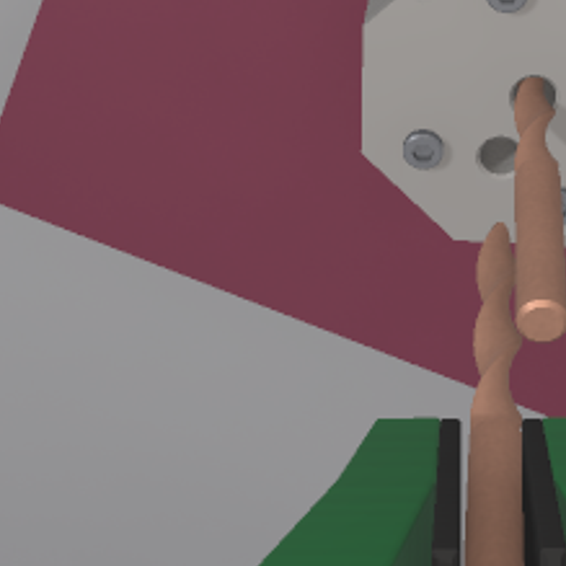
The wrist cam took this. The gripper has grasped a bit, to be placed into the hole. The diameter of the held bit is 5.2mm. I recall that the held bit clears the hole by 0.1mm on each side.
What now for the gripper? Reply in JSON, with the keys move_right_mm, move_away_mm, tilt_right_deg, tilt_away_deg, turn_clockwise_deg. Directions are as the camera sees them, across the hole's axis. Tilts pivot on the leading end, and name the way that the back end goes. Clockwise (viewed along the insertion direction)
{"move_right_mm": 0.0, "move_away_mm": -0.1, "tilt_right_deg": 0, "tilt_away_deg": 0, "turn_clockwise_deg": 0}
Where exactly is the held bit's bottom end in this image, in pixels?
(500, 240)
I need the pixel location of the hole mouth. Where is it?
(500, 158)
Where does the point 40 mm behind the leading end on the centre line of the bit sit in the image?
(495, 473)
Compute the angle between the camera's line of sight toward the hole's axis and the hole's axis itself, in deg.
30°
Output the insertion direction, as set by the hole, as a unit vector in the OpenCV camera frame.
[0.02, -0.49, 0.87]
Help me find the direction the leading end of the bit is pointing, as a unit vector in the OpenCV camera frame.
[0.02, -0.49, 0.87]
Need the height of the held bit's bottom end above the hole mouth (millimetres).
19 mm
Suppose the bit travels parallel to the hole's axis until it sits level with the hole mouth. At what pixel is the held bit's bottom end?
(500, 158)
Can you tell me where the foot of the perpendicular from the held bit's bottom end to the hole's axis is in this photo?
(500, 239)
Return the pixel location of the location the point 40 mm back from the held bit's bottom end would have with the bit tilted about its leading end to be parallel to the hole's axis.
(498, 476)
